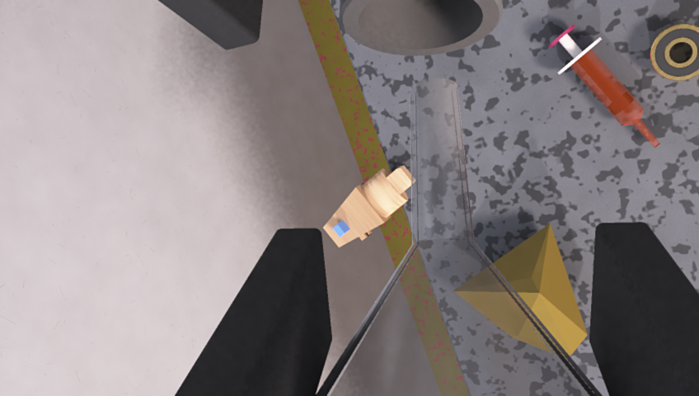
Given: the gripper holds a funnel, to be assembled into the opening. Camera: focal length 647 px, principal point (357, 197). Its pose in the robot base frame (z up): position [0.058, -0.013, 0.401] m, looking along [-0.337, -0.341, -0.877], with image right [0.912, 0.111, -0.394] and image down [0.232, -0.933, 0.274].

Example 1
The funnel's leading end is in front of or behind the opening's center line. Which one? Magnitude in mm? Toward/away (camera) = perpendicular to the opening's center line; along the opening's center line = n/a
20 mm behind
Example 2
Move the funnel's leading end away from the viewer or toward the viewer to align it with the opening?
Toward
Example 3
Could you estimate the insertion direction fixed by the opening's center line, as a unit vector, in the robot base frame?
[-0.29, 0.83, -0.47]
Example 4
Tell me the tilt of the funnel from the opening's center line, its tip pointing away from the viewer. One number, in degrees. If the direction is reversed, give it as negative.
-1.4
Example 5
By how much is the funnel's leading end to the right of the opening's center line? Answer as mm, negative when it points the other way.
2
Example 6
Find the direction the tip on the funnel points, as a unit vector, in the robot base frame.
[-0.33, 0.84, -0.44]
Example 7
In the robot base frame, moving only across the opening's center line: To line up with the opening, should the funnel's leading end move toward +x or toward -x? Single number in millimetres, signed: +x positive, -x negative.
2
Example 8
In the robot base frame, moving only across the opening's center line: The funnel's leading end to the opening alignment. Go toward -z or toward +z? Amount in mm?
17 mm +z
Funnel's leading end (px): (433, 87)
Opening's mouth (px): (420, 21)
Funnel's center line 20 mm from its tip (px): (441, 217)
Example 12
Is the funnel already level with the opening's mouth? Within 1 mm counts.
Yes
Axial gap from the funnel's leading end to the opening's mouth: 0 mm
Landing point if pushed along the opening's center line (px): (433, 85)
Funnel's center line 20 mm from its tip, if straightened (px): (435, 216)
